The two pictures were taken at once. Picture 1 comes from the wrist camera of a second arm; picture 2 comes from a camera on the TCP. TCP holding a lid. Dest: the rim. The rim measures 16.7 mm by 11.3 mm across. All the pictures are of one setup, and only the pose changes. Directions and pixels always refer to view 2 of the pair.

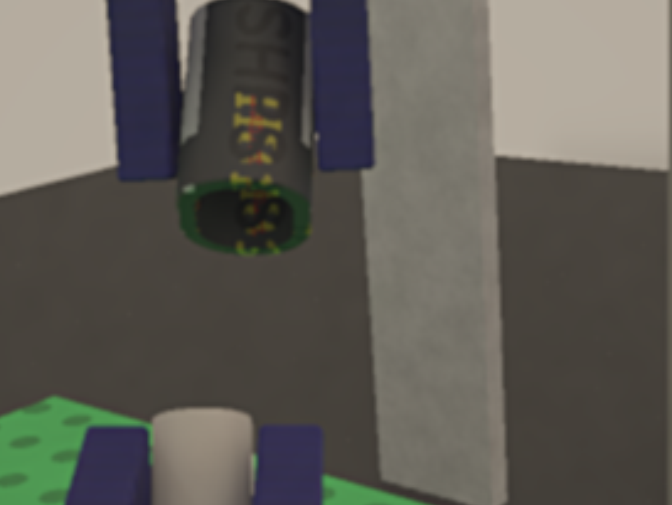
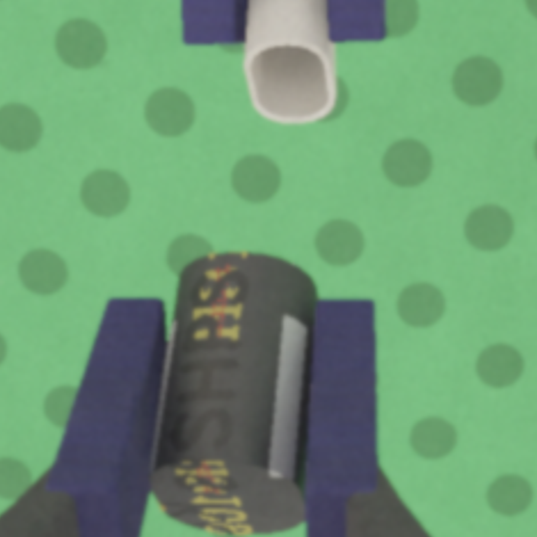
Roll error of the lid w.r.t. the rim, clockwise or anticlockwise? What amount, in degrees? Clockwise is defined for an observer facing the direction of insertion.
0 degrees
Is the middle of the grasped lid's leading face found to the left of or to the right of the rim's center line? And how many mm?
Left, 3.5 mm
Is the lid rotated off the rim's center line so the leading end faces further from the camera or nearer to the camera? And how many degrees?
Nearer, 3 degrees
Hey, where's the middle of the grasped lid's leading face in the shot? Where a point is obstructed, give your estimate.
(252, 297)
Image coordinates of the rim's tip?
(290, 82)
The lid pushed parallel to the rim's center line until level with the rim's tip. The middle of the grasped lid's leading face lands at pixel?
(262, 119)
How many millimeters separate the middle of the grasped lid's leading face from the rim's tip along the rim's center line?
29.2 mm

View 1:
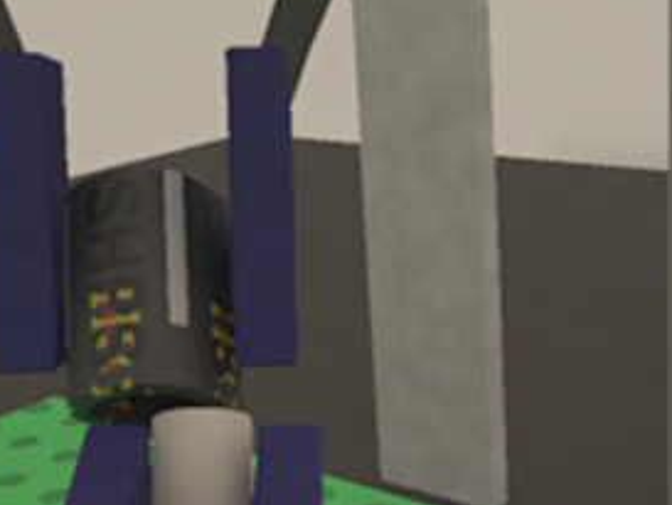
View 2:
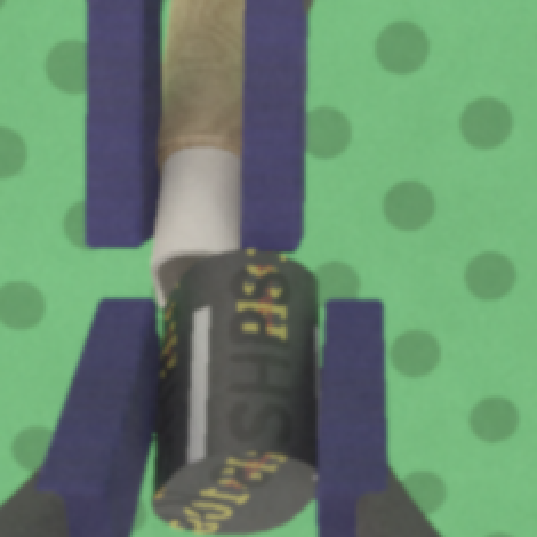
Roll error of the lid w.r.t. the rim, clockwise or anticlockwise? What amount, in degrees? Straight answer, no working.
Clockwise, 28 degrees
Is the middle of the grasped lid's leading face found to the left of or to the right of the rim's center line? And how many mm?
Right, 5.2 mm
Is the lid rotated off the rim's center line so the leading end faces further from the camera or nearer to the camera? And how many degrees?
Nearer, 1 degree
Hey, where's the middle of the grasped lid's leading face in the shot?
(240, 298)
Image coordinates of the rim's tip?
(199, 288)
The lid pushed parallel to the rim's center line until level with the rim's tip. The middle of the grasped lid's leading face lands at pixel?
(240, 287)
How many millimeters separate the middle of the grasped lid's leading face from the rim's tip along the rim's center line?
1.6 mm

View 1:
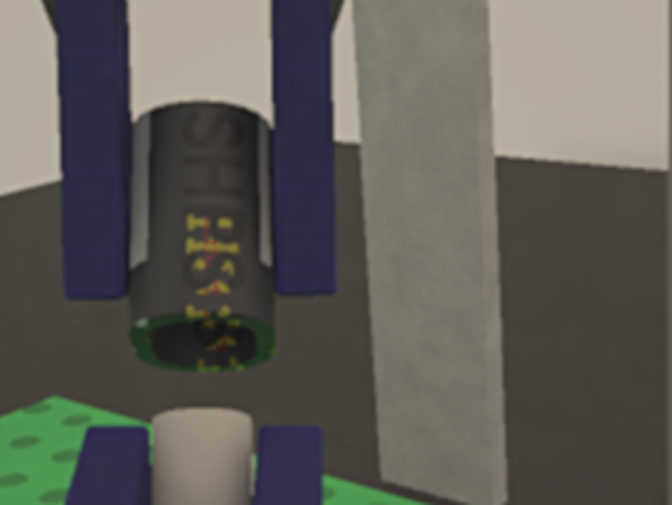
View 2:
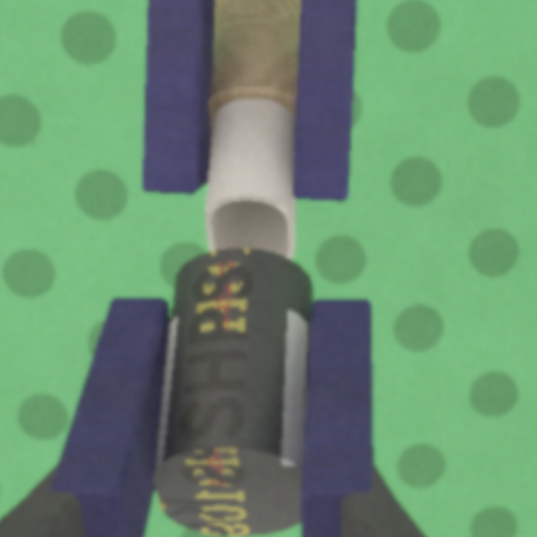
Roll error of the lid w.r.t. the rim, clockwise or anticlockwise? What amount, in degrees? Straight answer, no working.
0 degrees
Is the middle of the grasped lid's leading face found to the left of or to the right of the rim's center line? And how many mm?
0.0 mm
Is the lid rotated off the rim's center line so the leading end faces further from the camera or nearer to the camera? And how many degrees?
0 degrees
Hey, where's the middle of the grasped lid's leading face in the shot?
(246, 299)
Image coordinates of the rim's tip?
(250, 234)
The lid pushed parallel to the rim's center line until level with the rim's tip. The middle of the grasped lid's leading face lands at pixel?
(250, 234)
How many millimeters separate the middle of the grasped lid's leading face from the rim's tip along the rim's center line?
10.1 mm

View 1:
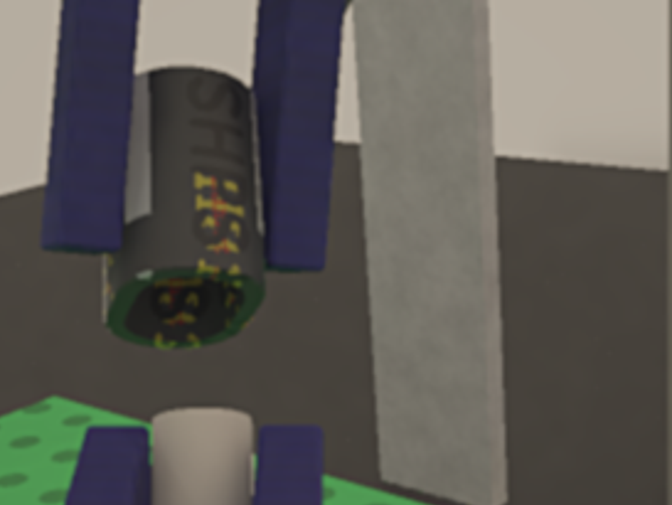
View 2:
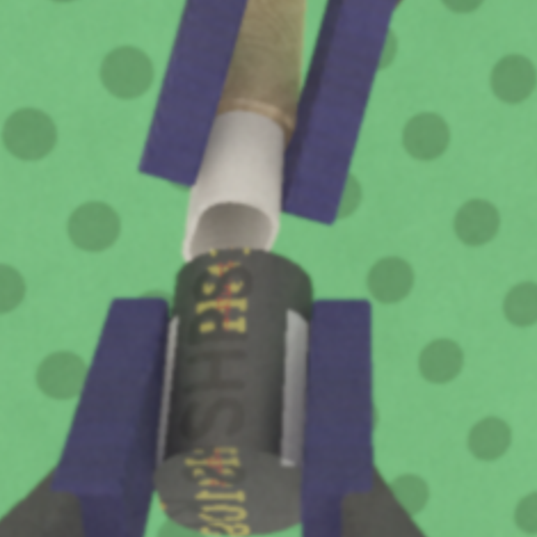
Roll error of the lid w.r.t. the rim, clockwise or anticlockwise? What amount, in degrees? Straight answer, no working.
Anticlockwise, 18 degrees
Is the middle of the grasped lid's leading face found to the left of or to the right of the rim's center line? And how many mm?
Right, 2.8 mm
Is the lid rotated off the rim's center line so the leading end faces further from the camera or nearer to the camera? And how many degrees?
Nearer, 6 degrees
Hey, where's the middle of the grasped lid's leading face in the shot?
(246, 299)
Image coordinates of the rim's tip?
(230, 238)
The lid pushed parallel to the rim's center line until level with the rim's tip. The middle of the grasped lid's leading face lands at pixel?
(252, 223)
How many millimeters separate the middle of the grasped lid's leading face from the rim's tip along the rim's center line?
13.0 mm

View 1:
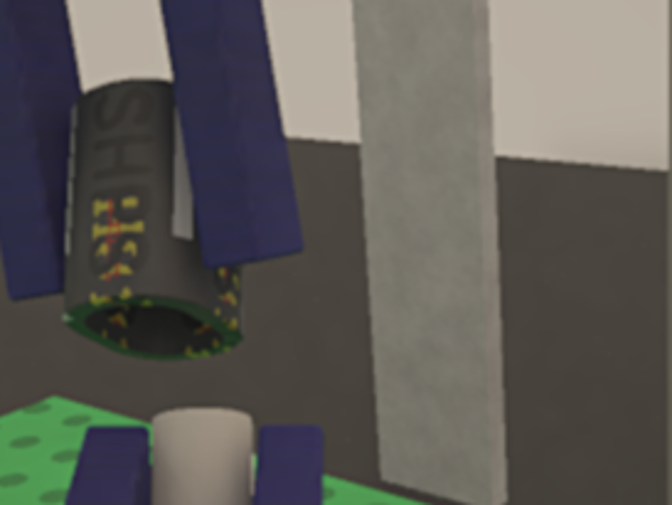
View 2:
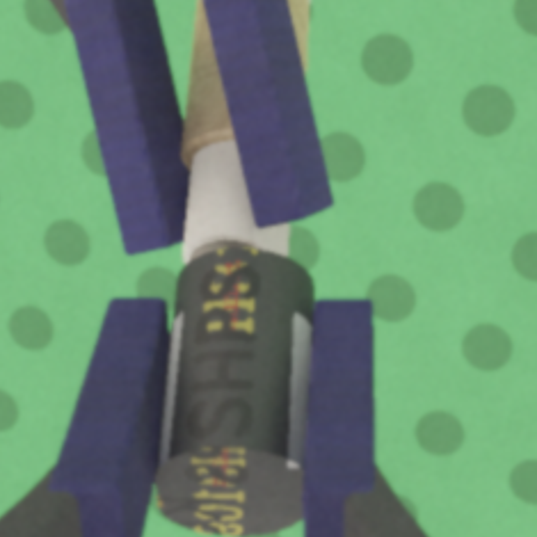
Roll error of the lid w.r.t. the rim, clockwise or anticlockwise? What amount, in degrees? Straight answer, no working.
Clockwise, 27 degrees
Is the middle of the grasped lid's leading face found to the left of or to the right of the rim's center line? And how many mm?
Right, 1.6 mm
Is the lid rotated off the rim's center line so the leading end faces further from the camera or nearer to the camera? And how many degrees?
Nearer, 1 degree
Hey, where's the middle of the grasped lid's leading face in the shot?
(245, 299)
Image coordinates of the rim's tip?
(235, 271)
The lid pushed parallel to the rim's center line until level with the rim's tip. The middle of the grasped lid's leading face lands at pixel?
(249, 236)
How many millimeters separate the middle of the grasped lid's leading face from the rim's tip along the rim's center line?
9.9 mm

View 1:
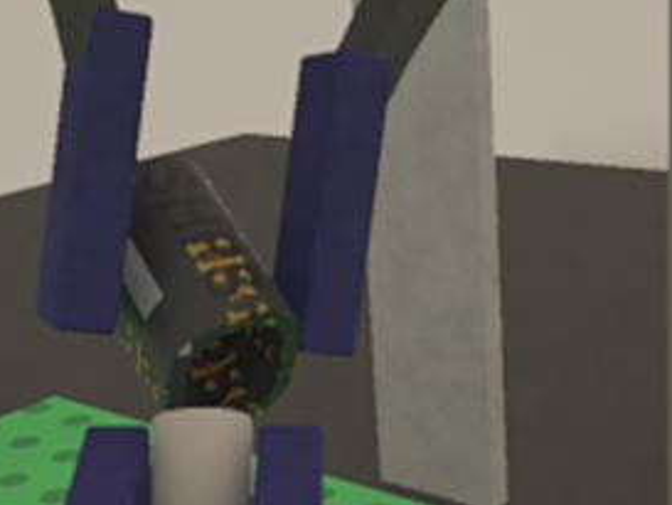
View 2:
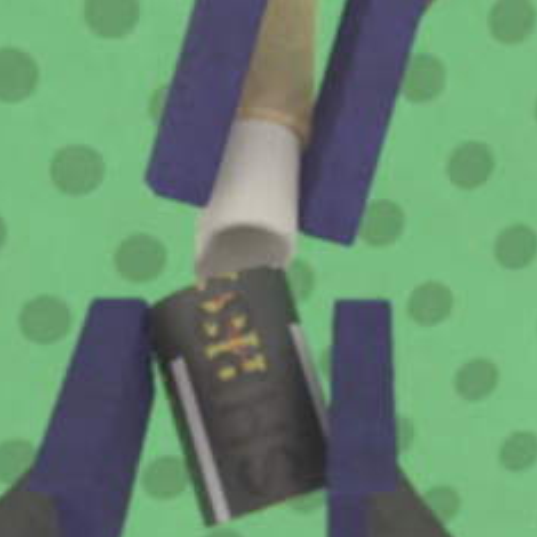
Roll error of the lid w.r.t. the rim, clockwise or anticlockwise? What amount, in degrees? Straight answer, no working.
Anticlockwise, 10 degrees
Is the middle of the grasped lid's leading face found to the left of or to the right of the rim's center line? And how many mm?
Left, 3.5 mm
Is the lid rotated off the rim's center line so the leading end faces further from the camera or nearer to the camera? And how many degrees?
Nearer, 23 degrees
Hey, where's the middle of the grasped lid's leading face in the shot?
(212, 294)
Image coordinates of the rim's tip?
(243, 259)
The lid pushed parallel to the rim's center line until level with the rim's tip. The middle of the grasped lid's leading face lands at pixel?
(216, 254)
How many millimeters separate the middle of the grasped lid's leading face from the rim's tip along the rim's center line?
6.2 mm
